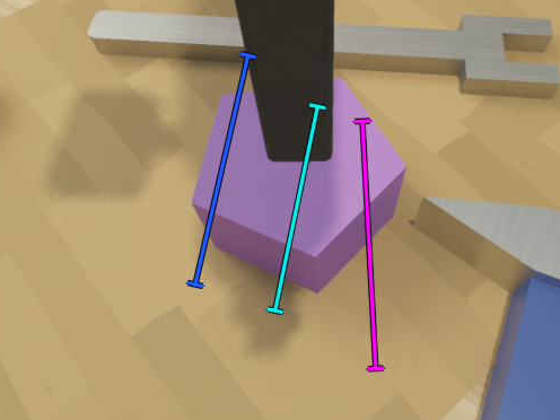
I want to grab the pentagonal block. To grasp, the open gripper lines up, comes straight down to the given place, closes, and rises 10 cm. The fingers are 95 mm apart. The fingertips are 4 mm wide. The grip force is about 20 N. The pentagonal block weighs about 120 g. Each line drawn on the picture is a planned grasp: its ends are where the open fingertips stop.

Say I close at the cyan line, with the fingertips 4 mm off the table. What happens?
It's held firmly, and lifts cleanly.
